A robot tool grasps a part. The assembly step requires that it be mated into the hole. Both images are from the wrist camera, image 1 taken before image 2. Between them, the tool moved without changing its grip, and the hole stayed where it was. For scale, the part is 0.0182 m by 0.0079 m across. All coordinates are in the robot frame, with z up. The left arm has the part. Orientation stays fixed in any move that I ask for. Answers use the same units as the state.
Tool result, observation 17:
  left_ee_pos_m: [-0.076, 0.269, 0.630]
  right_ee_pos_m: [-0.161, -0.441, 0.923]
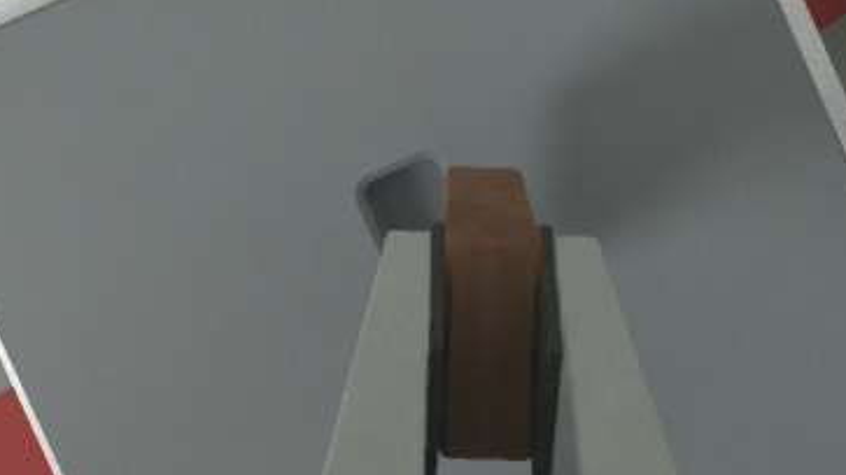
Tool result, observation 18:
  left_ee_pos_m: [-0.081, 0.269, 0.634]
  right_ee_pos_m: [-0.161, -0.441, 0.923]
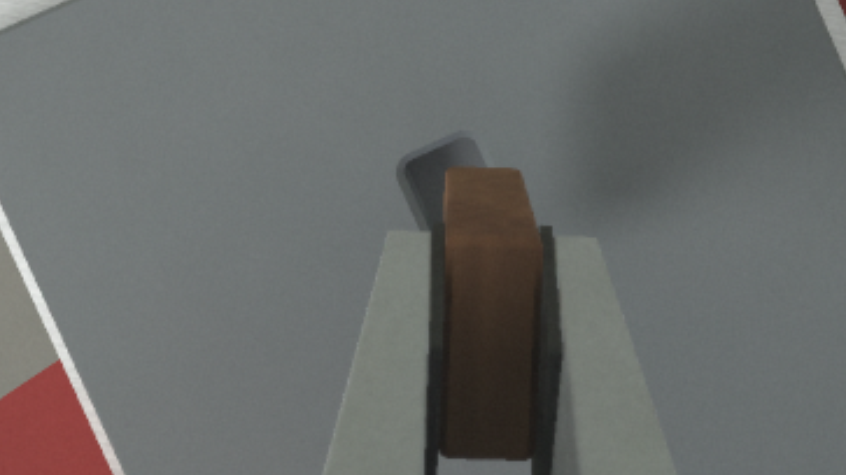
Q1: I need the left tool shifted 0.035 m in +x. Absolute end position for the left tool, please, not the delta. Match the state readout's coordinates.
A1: [-0.046, 0.269, 0.634]
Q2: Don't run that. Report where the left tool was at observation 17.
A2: [-0.076, 0.269, 0.630]
